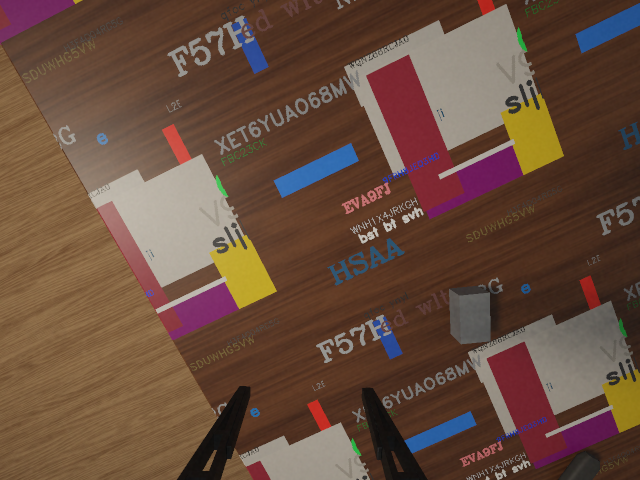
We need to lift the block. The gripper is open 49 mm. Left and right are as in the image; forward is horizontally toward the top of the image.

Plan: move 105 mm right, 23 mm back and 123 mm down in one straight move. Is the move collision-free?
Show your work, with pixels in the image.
Path of the gripper's tip: [306, 392] to [433, 326]
Height above the table: 108 mm to -15 mm
After 129 mm, a finger hits the block at [461, 335].
Answer: No.

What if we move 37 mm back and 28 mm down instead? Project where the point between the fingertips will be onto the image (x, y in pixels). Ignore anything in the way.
[307, 422]

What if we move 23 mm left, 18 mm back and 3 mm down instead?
[256, 425]

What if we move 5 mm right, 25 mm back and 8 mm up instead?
[318, 457]

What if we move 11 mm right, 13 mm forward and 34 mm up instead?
[339, 418]
